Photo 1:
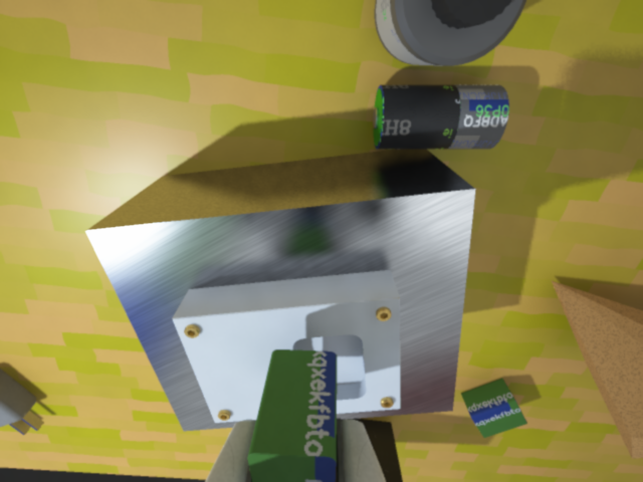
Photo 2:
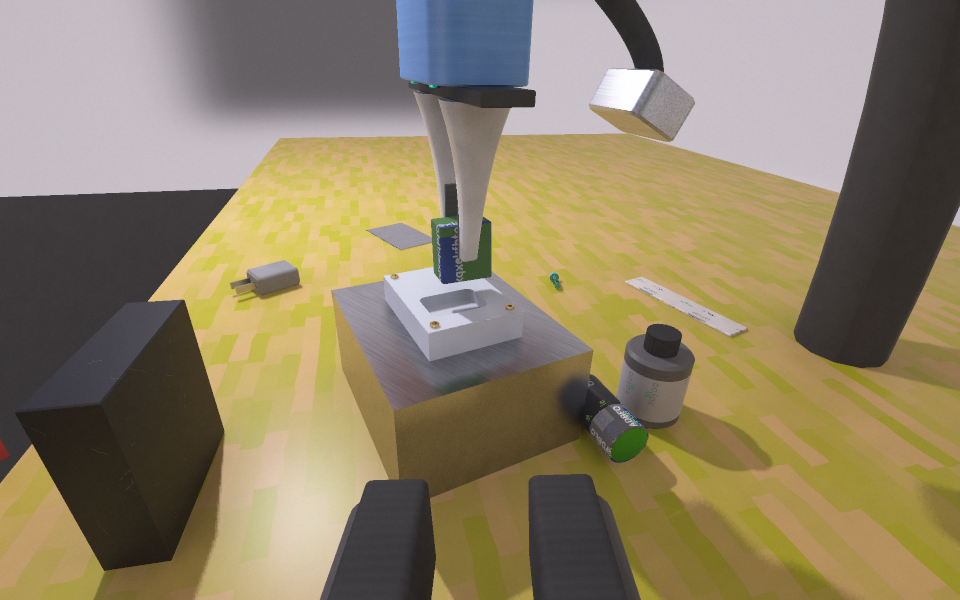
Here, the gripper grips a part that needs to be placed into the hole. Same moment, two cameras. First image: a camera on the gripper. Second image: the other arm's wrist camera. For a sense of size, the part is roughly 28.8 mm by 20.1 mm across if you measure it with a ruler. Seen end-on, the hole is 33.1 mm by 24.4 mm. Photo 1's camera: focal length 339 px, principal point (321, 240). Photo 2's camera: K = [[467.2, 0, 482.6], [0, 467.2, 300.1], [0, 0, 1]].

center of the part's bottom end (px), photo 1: (305, 381)
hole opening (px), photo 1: (331, 370)
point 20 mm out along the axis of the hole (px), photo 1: (332, 421)
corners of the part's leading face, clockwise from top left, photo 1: (271, 348), (337, 351), (335, 411), (277, 408)
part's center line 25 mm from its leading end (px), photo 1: (296, 463)
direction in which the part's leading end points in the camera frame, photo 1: [0.05, -0.48, 0.88]
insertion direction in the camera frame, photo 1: [0.00, -0.47, 0.88]
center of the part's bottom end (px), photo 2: (462, 274)
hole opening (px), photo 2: (453, 301)
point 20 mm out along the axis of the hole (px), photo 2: (453, 268)
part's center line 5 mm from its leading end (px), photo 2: (462, 266)
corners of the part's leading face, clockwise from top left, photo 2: (432, 272), (480, 265), (492, 277), (442, 284)
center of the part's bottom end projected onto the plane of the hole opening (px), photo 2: (462, 293)
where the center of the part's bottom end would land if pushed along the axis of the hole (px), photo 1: (306, 354)
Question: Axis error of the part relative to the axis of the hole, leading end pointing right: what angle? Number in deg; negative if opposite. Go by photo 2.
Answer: 1.8
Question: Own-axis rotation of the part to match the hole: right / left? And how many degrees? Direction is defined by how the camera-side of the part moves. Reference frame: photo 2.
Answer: right, 6.7°
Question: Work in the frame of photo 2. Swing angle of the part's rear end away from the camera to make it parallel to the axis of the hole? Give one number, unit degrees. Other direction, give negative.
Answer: -2.6
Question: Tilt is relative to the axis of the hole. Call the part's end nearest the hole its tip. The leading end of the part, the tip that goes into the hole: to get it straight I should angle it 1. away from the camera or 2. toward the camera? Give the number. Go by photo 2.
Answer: 1
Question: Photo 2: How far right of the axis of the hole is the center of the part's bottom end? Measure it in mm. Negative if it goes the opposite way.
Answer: 5.0
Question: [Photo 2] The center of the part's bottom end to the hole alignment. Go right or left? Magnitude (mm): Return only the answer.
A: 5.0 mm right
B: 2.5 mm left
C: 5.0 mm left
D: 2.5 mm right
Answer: C
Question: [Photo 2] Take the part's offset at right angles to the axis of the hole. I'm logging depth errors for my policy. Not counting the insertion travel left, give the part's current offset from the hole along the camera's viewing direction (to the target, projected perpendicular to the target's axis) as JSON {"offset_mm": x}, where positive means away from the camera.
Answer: {"offset_mm": 10.9}
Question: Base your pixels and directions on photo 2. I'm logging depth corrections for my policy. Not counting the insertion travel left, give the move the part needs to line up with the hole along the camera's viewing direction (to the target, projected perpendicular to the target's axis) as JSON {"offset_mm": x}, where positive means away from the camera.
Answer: {"offset_mm": -10.9}
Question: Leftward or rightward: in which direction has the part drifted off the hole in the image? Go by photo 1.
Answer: Leftward
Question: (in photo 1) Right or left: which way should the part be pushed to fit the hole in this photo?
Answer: It should be pushed to the right.
